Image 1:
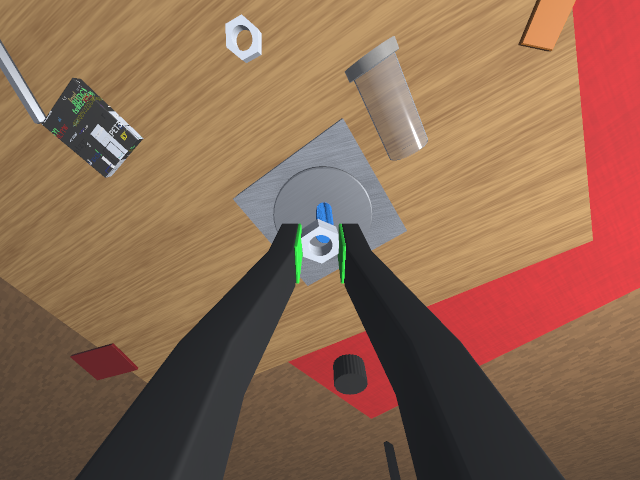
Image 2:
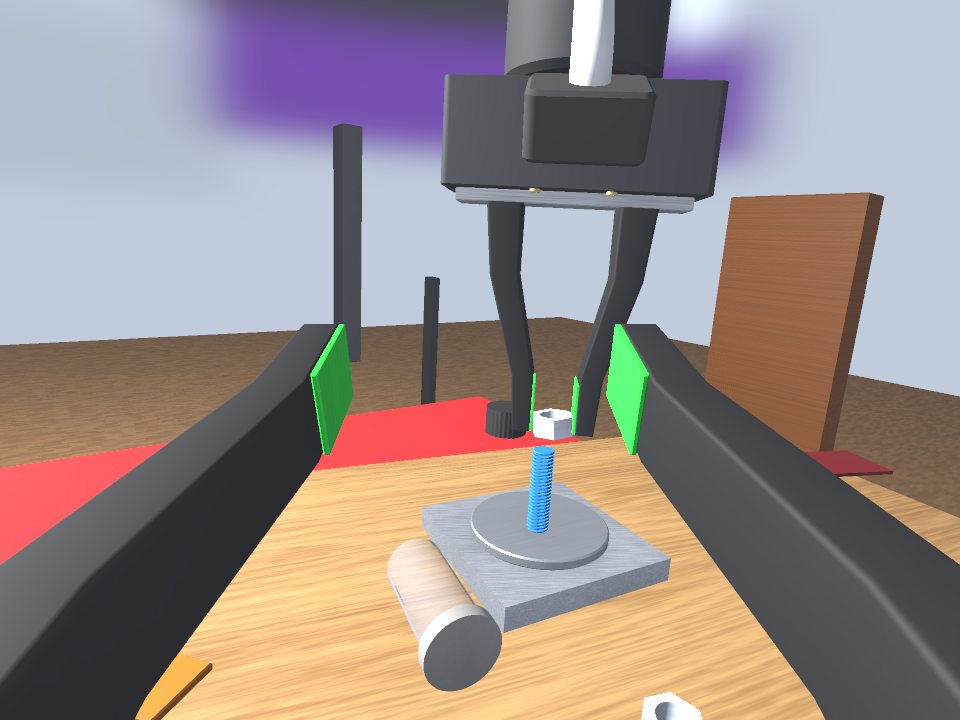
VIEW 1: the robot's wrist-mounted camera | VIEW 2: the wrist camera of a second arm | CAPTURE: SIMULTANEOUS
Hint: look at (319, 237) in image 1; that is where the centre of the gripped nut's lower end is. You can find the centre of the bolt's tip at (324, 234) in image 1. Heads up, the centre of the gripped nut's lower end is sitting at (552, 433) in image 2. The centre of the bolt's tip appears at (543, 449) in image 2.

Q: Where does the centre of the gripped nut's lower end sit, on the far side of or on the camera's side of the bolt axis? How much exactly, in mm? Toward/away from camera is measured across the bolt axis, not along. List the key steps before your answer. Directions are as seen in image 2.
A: Image 2: leading end at (552, 433), bolt at (543, 449)
Image 1: leading end at (319, 237), bolt at (324, 234)
Let g be the gap along the axis, d the offset away from image 2's camera, and s the offset to the right in image 2
s ≈ 3.6 mm
In image 2 it looks 8.7 mm out along the axis: 0.93 g + 0.36 d = 8.7
In image 1 it looks 1.0 mm out along the axis: 0.43 g + 0.9 d - 0.07 s = 1.0
Solving: g = 10.8 mm, d = -3.8 mm
So: camera's side, 3.8 mm
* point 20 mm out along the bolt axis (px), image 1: (325, 251)
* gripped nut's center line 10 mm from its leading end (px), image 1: (320, 245)
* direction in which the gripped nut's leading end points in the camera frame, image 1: [-0.08, -0.46, 0.88]
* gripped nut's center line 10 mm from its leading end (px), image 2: (552, 414)
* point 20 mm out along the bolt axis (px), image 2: (546, 413)
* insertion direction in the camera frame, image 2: [-0.05, 0.98, 0.21]
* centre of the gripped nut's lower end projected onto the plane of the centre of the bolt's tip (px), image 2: (550, 453)
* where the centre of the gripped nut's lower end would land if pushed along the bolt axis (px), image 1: (319, 229)
